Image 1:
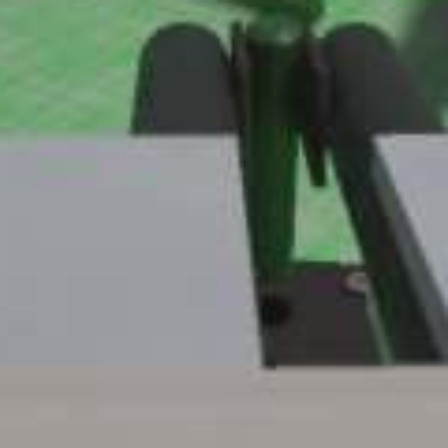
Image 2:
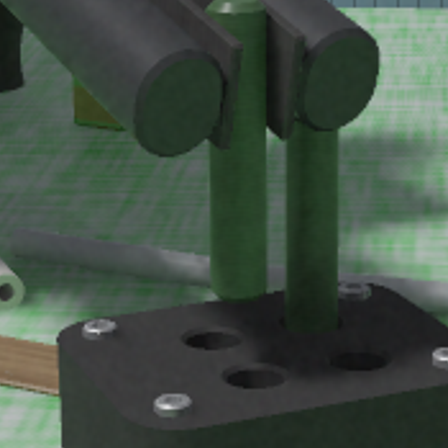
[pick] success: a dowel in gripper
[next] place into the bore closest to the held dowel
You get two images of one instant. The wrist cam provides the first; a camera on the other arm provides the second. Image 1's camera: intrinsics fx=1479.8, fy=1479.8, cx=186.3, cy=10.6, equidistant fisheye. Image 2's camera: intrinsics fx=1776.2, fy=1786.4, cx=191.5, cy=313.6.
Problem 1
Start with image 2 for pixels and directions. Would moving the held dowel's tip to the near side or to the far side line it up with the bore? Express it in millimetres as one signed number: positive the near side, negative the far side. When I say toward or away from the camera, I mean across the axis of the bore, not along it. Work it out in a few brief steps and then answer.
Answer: Image 2: lower end at (239, 296), bore at (255, 375)
Image 1: lower end at (265, 273), bore at (264, 308)
Let g be the gap along the axis, d the offset away from image 2's camera, and s the offset to the right in image 2
s ≈ -1.8 mm
In image 2 it looks 9.0 mm out along the axis: 0.93 g + 0.38 d = 9.0
In image 1 it looks 4.2 mm out along the axis: 0.79 g - 0.55 d + 0.27 s = 4.2
Solving: g = 8.3 mm, d = 3.4 mm
Answer: 3.4
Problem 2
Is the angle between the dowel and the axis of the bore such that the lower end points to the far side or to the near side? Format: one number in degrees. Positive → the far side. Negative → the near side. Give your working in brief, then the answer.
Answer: If it were straight, the dowel would be seen about 70° from end-on
It's seen about 70° from end-on
Its back end leans 70 - 70 = 0°
Answer: 0
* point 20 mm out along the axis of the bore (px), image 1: (268, 174)
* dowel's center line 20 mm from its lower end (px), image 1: (270, 131)
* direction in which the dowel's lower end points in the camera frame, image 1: [0.00, 0.90, 0.44]
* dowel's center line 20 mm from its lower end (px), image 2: (237, 124)
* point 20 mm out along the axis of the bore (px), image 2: (254, 205)
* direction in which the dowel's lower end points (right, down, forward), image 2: [0.02, 0.94, 0.35]
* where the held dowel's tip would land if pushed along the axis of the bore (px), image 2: (239, 364)
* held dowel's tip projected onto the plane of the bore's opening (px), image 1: (263, 327)
